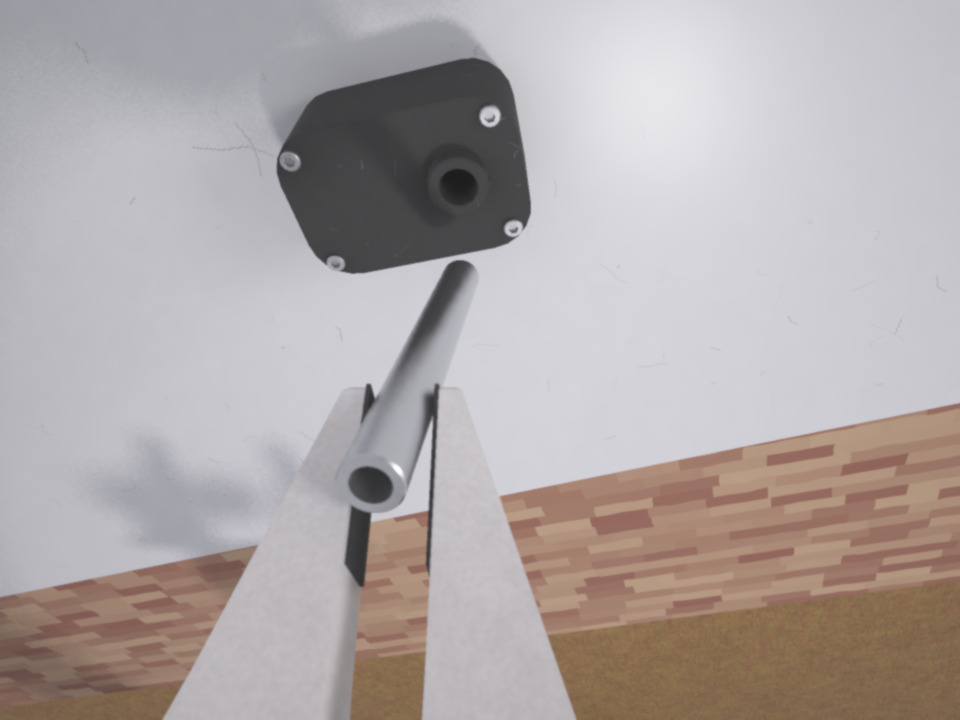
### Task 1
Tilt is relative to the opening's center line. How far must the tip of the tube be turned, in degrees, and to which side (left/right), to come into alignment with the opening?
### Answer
7 degrees, left
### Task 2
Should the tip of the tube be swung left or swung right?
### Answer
It should be swung left.
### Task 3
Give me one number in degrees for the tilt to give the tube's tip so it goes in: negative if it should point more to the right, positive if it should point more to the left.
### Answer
+7°
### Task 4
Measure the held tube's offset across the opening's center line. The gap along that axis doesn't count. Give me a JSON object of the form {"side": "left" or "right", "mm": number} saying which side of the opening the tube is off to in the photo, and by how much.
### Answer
{"side": "right", "mm": 1.6}
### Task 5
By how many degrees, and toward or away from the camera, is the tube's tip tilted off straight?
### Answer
16 degrees, away from the camera.
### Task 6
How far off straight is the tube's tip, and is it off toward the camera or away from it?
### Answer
16°, away from the camera
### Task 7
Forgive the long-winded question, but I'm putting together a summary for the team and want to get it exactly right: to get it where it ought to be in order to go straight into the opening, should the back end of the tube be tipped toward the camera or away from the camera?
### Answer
Away
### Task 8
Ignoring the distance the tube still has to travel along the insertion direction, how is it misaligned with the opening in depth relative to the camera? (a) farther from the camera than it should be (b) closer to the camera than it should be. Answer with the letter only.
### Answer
a
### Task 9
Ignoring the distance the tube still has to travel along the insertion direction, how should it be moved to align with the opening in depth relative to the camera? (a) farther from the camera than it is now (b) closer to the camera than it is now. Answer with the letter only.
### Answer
b
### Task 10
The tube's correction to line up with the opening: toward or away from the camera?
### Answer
Toward
